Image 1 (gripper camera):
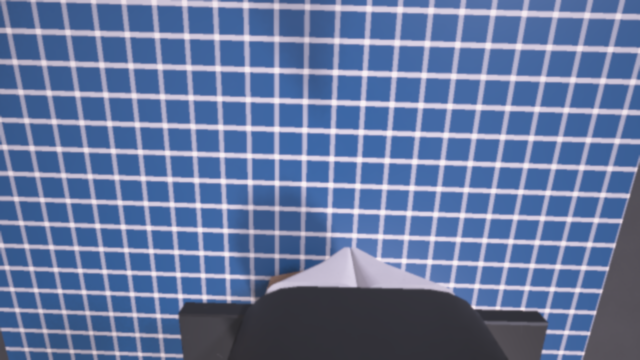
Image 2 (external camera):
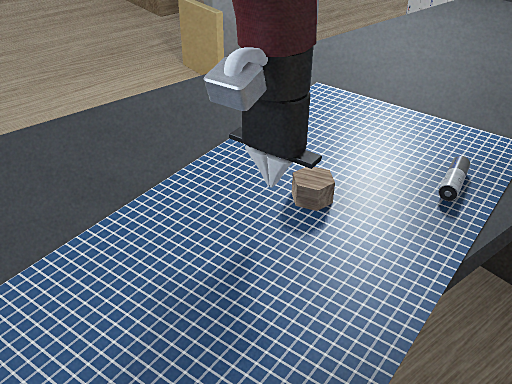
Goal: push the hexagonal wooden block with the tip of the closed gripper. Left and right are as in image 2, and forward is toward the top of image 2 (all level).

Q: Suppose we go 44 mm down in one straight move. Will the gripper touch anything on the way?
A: Yes.
